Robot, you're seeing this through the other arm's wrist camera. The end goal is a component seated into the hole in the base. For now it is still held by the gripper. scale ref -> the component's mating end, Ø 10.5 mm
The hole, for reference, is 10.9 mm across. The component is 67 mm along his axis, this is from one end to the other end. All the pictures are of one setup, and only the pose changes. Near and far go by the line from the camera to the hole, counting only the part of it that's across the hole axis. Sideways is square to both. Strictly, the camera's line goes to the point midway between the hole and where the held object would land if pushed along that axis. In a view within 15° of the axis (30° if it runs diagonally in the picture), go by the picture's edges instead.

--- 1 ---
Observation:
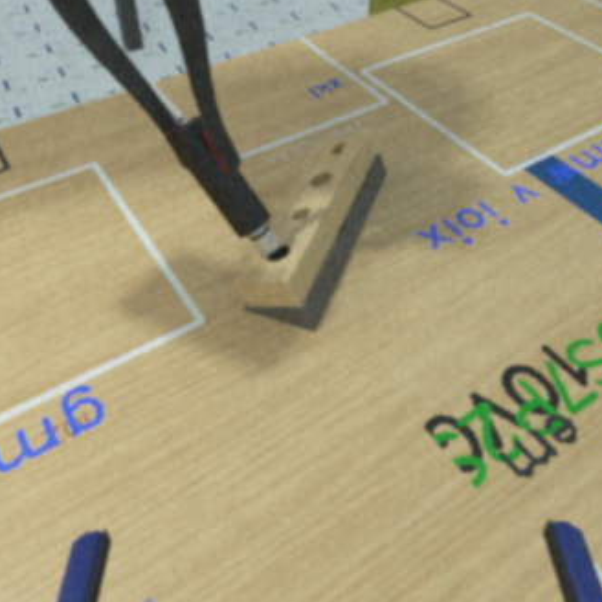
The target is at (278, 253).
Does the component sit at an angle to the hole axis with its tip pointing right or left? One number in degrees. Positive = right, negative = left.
8
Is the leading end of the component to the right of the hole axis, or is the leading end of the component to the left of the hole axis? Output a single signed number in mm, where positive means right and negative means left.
-2
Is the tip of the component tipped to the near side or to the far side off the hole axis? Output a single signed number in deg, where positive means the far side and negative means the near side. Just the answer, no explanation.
-12
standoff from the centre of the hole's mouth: 6 mm

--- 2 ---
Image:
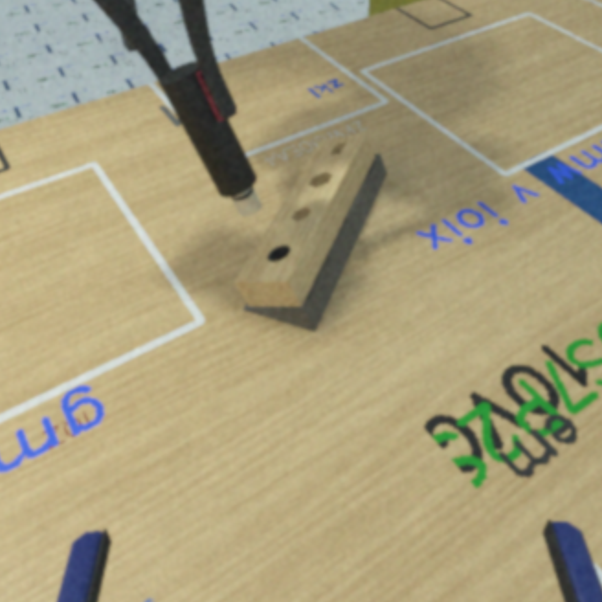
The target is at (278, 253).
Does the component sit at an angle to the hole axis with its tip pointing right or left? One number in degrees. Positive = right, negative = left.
0
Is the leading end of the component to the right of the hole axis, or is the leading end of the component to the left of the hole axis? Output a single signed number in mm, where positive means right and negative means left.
-2
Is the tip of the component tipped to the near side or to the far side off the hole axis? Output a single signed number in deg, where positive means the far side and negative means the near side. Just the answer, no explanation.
0
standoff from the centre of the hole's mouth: 28 mm

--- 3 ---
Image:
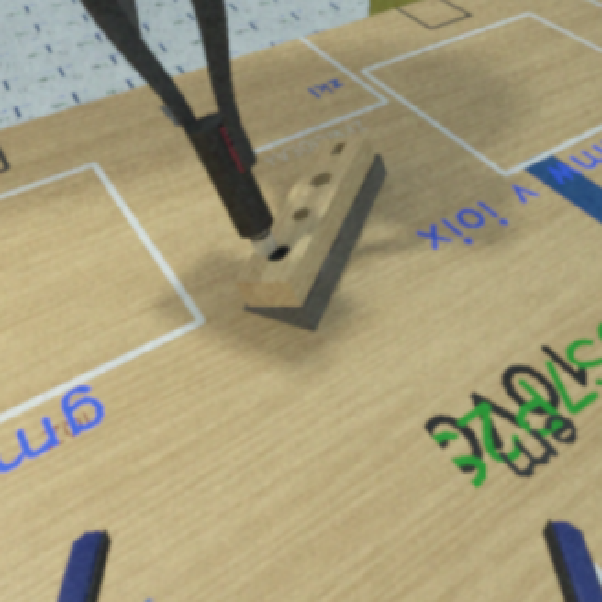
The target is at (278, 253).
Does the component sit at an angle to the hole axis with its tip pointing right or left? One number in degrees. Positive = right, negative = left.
-2
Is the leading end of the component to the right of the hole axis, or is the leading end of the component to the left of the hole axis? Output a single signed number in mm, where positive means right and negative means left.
-4
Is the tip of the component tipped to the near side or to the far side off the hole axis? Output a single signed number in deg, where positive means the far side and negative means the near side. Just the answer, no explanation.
-1
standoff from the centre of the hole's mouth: 4 mm

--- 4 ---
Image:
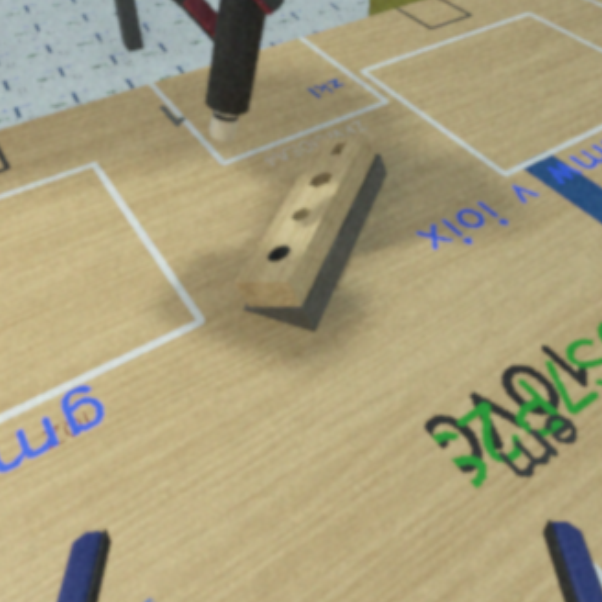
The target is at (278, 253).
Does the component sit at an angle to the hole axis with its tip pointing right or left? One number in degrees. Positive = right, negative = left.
-33
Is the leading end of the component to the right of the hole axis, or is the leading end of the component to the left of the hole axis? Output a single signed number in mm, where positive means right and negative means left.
2
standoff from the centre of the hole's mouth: 63 mm

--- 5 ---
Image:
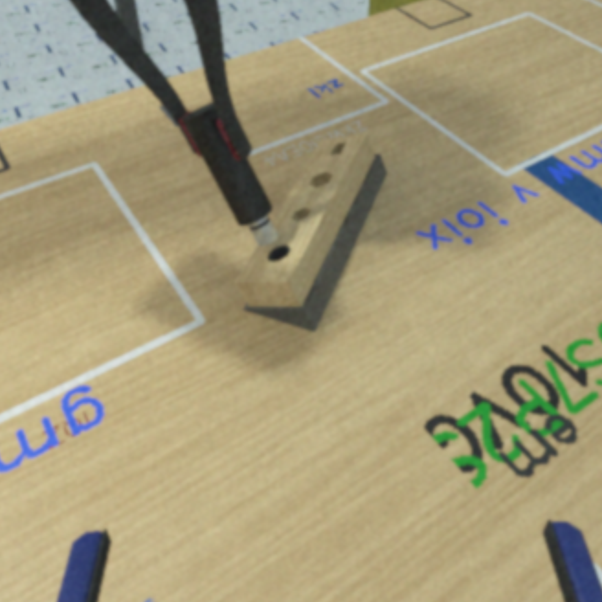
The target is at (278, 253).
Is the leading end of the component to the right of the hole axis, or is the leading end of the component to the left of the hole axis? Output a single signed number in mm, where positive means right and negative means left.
-1
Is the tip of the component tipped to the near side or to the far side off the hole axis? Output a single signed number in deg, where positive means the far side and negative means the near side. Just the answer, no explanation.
-11
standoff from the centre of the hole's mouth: 6 mm

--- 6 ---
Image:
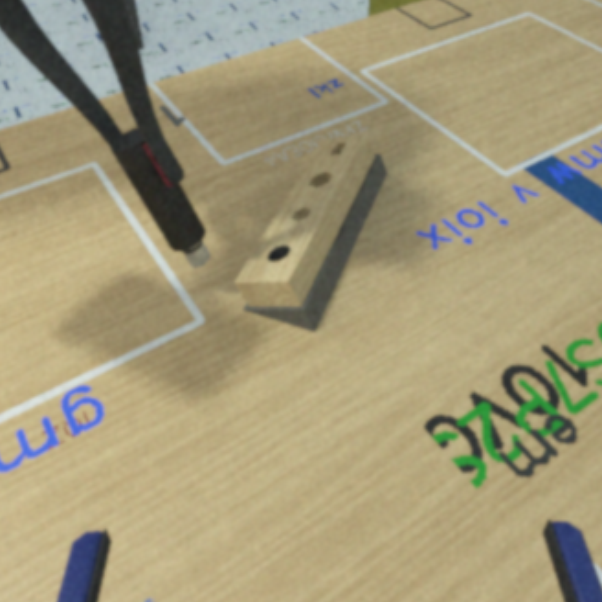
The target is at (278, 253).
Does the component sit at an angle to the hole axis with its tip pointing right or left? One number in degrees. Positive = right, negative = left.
-2
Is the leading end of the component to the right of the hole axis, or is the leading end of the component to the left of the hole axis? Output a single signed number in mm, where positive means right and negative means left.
-33
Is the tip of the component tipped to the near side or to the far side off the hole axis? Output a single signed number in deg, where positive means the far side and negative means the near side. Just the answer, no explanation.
3
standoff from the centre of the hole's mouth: 12 mm

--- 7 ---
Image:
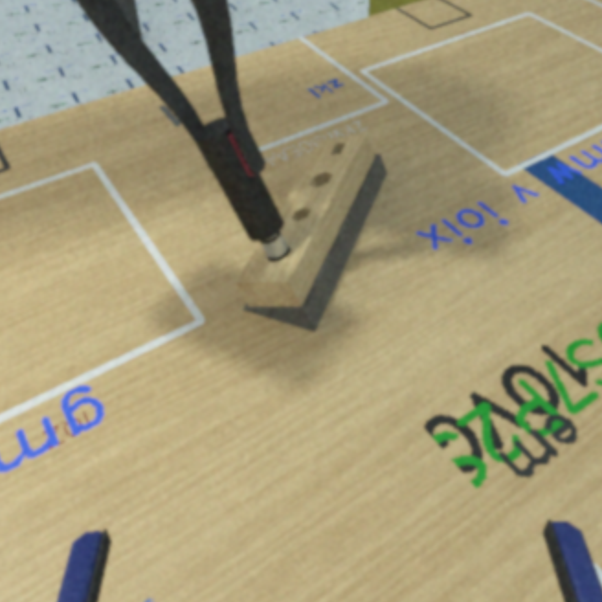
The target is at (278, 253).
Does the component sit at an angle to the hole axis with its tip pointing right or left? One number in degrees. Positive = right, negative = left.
0
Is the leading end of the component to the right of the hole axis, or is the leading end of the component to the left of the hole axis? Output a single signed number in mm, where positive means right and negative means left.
0
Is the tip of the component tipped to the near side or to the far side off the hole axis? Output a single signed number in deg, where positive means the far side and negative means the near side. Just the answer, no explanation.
0
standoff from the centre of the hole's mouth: 1 mm

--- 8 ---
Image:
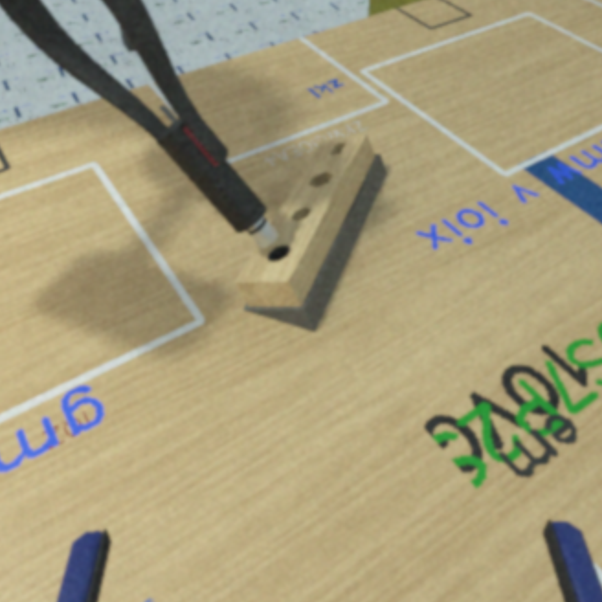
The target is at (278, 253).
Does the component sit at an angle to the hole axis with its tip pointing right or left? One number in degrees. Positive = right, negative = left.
12
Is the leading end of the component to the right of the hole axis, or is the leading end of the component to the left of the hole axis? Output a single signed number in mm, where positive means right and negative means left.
-1
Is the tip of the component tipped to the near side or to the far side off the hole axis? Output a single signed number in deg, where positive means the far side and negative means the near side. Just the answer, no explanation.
-10
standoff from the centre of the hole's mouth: 8 mm
